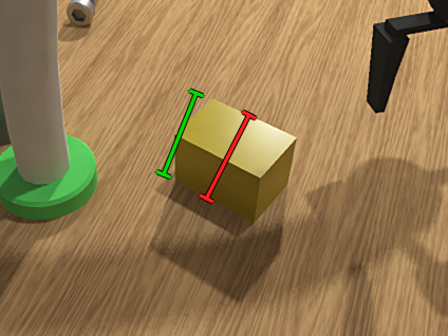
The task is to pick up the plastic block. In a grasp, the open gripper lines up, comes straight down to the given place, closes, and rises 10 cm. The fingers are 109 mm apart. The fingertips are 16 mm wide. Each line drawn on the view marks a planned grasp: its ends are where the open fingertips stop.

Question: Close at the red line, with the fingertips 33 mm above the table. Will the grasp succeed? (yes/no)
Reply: yes
